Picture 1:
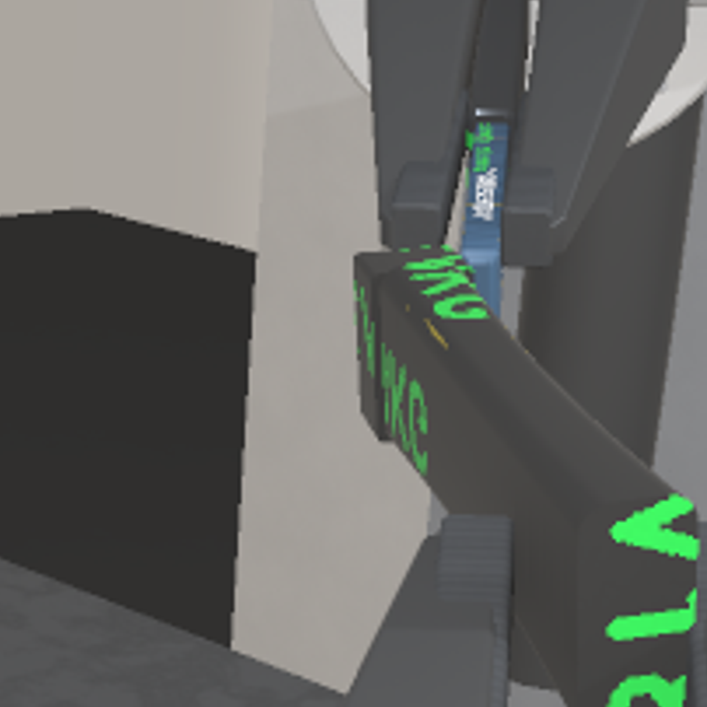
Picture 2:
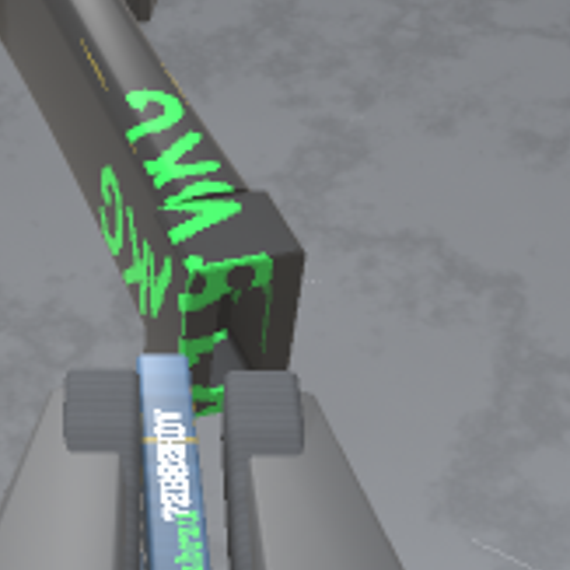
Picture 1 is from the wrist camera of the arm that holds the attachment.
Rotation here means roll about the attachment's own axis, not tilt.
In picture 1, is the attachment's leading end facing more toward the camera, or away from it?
Away
